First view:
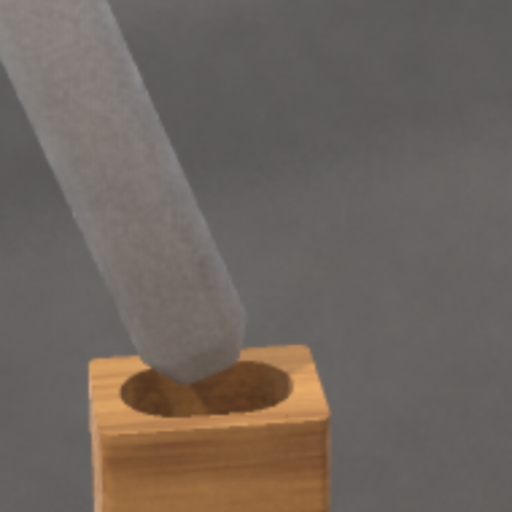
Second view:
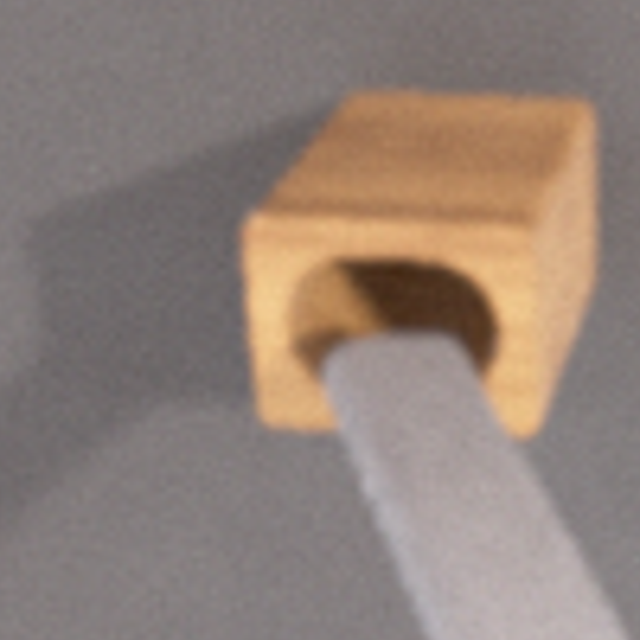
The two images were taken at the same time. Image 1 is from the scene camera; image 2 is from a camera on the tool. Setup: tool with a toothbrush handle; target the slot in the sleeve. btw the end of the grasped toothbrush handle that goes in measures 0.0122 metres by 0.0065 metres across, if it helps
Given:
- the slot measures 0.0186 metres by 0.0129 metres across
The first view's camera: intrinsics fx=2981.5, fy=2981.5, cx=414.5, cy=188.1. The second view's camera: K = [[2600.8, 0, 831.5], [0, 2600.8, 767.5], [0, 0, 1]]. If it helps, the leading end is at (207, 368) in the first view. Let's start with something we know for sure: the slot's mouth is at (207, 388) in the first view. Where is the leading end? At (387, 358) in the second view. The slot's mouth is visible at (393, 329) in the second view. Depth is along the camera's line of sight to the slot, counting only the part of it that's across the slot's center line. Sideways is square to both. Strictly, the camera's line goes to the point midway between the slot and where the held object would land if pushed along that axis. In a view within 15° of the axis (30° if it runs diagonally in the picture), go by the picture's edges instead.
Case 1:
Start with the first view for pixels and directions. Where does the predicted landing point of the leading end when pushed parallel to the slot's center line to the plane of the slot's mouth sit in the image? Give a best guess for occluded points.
(208, 380)
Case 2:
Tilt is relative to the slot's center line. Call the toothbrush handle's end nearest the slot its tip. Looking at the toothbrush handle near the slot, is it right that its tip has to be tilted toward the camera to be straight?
Yes
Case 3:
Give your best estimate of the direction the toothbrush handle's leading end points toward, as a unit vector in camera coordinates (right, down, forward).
[0.34, 0.84, 0.41]
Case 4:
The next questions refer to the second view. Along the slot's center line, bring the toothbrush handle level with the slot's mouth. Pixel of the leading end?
(391, 352)
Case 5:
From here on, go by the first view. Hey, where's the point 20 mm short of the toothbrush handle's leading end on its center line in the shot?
(136, 211)
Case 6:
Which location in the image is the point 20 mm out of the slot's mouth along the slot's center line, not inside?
(202, 215)
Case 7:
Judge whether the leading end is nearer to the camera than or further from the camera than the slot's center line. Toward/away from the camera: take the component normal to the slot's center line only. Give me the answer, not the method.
further
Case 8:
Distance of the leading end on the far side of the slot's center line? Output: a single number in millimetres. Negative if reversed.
2
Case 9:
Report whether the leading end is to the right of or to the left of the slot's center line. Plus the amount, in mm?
0 mm
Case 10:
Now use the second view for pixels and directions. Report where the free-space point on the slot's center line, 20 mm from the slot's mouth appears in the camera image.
(344, 417)
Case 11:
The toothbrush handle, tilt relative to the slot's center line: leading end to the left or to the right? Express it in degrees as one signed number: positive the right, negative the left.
-18
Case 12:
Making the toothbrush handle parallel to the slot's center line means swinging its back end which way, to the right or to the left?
left
